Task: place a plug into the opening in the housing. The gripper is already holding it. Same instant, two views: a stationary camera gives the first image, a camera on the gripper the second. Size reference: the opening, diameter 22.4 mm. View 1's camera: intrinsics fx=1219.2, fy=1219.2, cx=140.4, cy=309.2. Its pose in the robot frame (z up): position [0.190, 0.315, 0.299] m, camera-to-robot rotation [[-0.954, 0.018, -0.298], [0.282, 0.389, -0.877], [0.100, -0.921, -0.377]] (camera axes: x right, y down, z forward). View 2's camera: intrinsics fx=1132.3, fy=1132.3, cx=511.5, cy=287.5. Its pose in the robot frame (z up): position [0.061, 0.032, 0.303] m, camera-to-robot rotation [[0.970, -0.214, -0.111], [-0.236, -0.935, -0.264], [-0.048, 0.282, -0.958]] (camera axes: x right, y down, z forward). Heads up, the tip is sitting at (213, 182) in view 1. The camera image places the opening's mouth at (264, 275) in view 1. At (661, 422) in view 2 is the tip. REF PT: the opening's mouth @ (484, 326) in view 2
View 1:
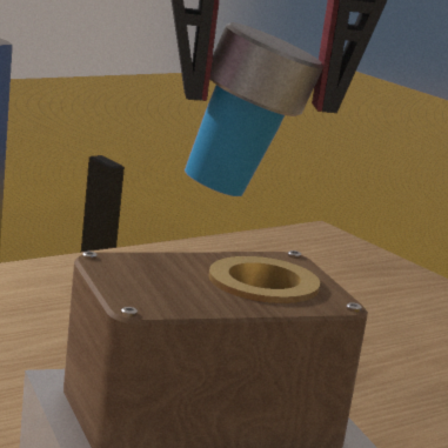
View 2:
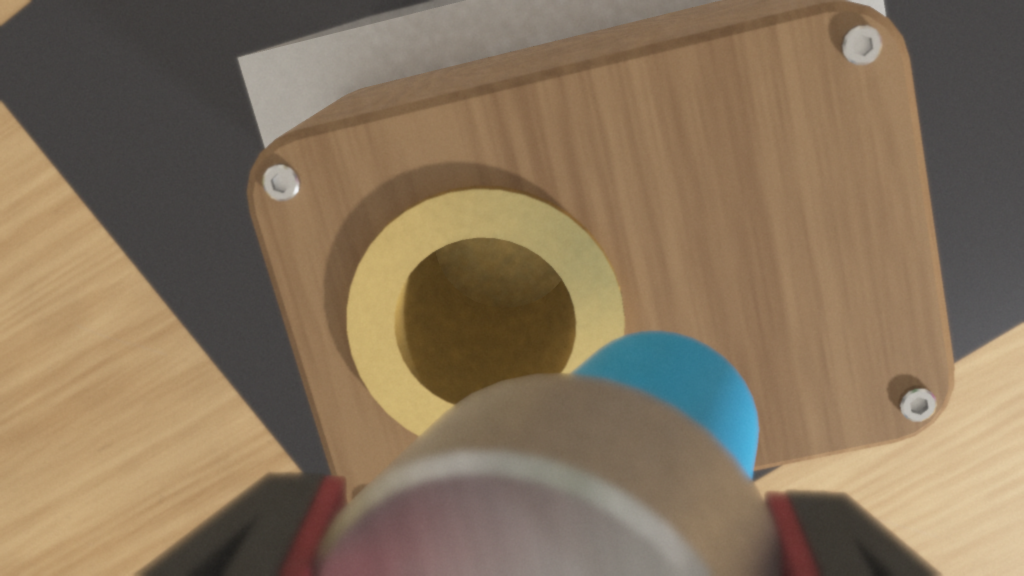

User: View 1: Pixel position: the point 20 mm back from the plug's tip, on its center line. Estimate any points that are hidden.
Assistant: (241, 120)
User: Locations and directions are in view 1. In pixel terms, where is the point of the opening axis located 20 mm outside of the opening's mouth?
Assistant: (273, 213)
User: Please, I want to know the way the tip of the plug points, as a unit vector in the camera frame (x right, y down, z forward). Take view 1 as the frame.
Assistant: [-0.38, 0.86, 0.34]
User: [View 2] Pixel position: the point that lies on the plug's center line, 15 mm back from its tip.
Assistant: (624, 486)
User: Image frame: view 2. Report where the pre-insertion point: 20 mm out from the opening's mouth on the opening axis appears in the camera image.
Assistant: (471, 385)
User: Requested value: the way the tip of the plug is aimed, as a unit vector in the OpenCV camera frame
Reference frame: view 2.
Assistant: [0.33, -0.26, 0.91]
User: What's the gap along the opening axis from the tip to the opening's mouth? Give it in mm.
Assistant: 28.2 mm
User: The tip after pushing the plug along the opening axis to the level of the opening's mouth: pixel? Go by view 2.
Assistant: (643, 330)
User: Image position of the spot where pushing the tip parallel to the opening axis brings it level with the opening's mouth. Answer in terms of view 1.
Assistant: (202, 270)
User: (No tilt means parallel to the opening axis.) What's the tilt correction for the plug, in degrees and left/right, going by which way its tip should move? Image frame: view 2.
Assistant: 17° left
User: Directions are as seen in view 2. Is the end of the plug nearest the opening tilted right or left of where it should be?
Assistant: right
